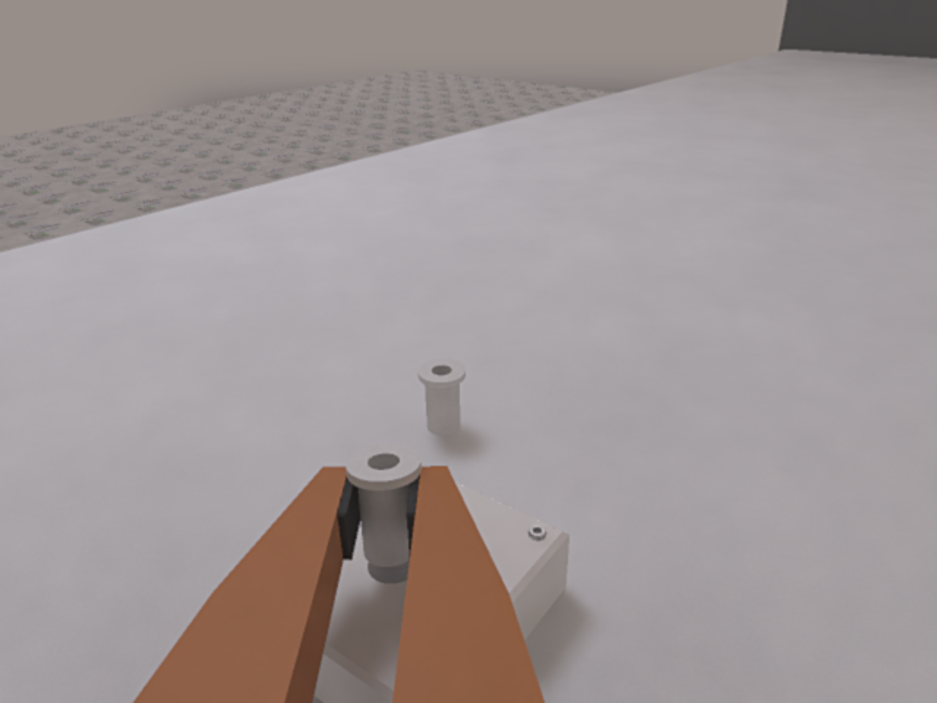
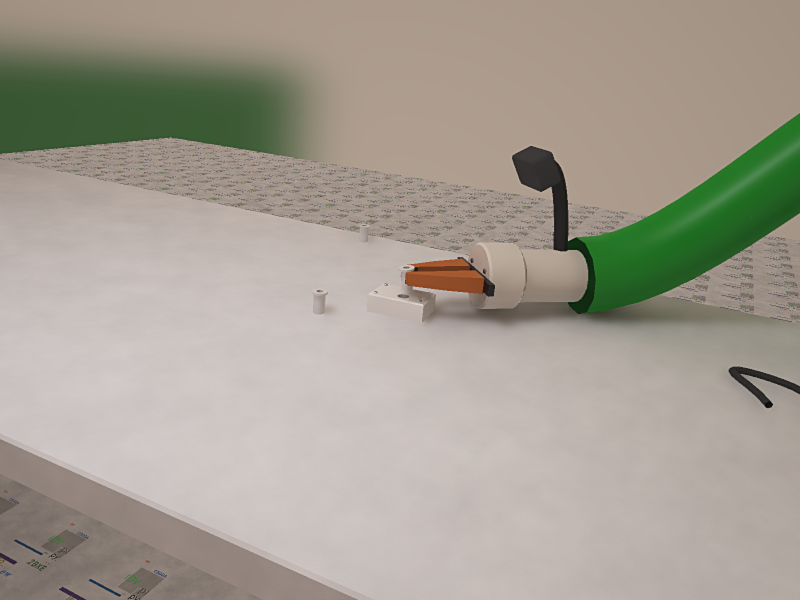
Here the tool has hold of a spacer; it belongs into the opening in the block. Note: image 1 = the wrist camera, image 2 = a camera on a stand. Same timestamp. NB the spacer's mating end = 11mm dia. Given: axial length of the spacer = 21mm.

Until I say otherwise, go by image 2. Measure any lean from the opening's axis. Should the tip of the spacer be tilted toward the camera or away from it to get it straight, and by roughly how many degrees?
Toward the camera, 2.7°
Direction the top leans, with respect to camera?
Toward the camera.
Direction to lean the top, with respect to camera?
Away from the camera.
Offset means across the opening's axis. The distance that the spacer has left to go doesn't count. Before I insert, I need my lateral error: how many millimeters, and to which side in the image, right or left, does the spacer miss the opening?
3.3 mm, right
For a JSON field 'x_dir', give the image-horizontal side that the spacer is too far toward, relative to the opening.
right
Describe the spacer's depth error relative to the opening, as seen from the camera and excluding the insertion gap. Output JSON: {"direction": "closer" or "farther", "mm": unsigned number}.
{"direction": "farther", "mm": 1.2}
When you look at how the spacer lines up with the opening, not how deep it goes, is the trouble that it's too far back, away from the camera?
Yes
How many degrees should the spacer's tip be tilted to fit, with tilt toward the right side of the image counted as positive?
-7.1°
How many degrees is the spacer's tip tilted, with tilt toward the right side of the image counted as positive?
7.1°
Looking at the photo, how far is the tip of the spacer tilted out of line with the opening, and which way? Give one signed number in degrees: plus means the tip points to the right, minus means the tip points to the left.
7.1°
